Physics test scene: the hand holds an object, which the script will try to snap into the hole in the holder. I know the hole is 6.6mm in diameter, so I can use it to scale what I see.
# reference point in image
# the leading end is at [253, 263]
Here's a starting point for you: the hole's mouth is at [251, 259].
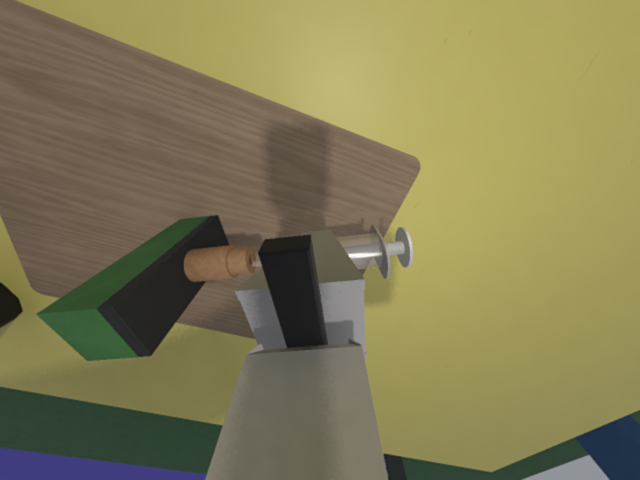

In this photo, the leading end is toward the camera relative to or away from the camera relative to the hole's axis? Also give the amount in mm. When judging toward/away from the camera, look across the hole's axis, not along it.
0 mm
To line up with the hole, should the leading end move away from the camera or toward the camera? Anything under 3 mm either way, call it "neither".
neither
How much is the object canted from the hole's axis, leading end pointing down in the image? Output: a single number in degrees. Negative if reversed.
1
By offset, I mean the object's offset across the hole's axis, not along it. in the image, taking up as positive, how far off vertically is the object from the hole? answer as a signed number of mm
-3 mm
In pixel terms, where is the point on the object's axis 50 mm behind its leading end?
[331, 255]
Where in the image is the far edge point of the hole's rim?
[253, 259]
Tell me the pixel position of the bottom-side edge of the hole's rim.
[251, 264]
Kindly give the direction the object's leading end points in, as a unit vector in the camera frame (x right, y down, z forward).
[-0.99, 0.11, 0.04]
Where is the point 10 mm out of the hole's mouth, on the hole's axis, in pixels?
[266, 258]
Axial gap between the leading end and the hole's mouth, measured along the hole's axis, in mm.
1 mm
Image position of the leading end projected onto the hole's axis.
[252, 259]
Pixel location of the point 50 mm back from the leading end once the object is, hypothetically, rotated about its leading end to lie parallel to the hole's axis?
[331, 255]
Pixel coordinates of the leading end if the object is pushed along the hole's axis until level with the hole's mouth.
[251, 263]
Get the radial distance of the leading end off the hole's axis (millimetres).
3 mm
